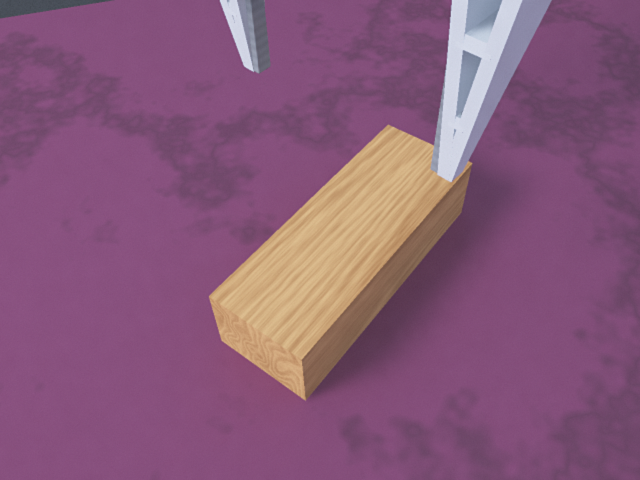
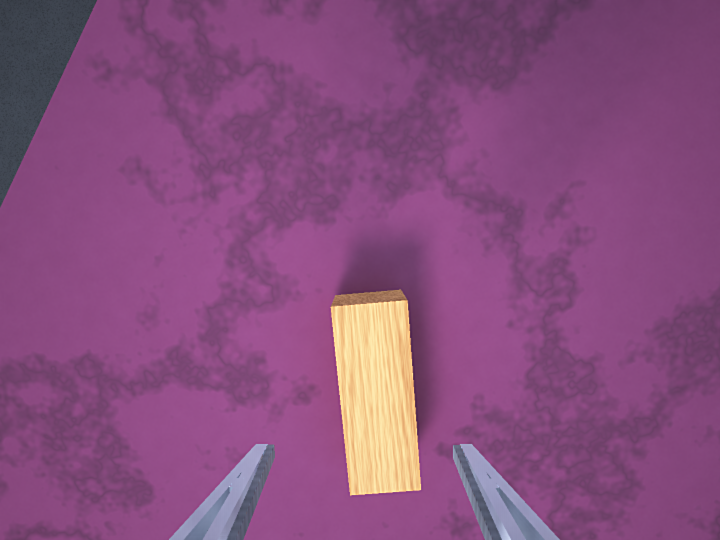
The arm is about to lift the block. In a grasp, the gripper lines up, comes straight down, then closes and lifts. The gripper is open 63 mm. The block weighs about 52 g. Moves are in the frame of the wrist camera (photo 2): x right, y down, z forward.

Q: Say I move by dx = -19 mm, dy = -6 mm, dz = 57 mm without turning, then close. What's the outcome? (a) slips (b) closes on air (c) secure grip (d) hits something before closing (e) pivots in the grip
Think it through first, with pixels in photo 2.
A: Open fingertips: (267, 378) and (386, 378)
Their height above the table: 7 mm
Way in: a finger hits the block at (390, 392).
Answer: d
